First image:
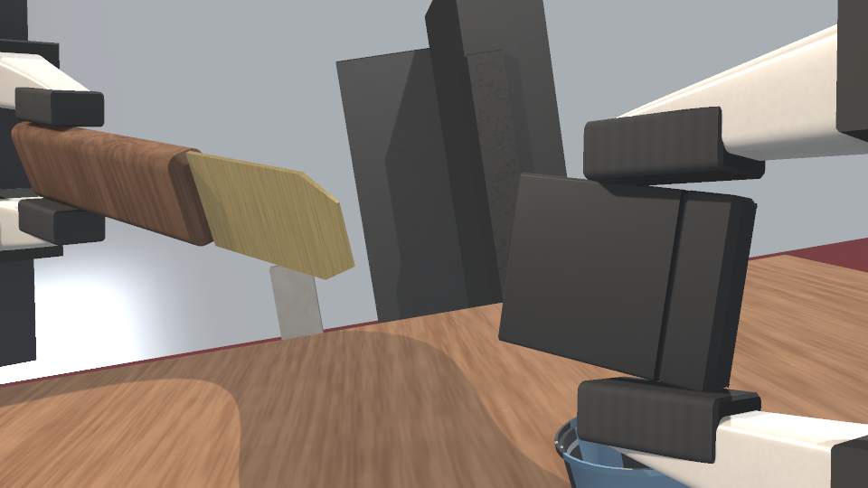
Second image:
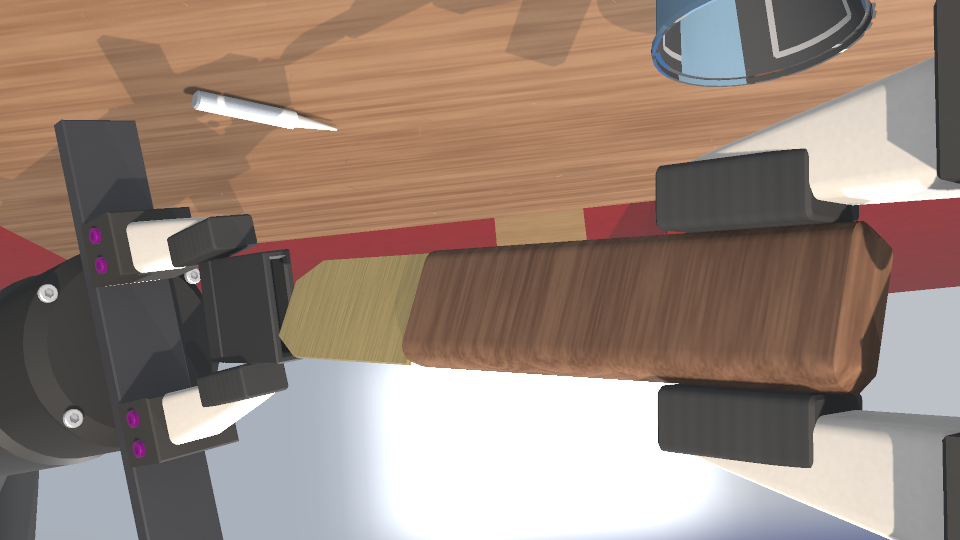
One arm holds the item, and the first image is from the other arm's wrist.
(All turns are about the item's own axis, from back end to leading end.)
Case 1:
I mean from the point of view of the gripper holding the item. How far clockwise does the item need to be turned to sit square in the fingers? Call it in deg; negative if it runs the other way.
-20

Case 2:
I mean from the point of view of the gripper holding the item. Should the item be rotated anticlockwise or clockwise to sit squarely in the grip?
Anticlockwise

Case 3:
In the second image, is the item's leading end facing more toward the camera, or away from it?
Away

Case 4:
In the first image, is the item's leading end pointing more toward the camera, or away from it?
Toward

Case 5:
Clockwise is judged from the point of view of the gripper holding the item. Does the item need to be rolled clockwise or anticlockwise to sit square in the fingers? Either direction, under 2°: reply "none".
Anticlockwise
